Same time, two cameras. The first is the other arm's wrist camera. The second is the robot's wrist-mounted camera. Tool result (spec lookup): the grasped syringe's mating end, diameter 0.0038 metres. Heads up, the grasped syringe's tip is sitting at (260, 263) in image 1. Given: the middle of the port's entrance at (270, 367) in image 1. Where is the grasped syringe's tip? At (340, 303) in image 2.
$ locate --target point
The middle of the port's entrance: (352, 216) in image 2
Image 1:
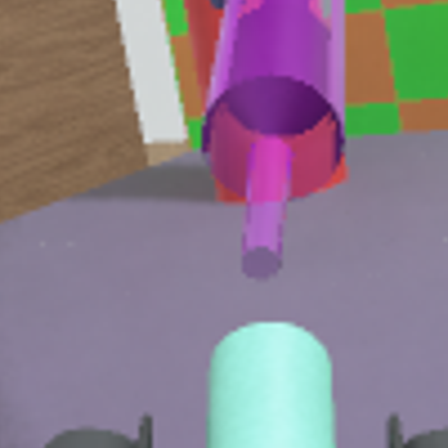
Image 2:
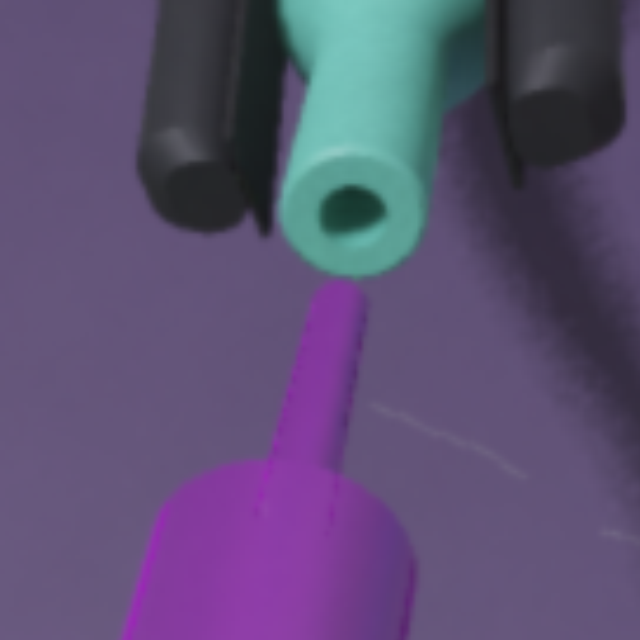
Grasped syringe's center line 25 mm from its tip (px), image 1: (274, 122)
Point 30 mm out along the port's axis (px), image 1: (269, 154)
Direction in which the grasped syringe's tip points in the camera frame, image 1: [-0.05, 0.55, -0.84]
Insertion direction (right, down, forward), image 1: [0.00, 0.60, -0.80]
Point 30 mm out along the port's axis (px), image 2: (292, 519)
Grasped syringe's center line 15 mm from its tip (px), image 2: (301, 479)
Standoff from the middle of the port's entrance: 12 mm
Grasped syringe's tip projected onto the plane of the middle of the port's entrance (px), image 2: (361, 199)
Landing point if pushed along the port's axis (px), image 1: (259, 356)
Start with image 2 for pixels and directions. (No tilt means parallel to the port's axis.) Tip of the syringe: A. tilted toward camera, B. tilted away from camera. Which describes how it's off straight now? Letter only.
A
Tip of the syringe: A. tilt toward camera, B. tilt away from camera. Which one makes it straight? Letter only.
B
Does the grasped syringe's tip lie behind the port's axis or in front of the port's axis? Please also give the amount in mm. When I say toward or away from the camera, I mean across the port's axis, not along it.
1 mm in front
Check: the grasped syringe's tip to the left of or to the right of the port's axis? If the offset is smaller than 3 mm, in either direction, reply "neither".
neither
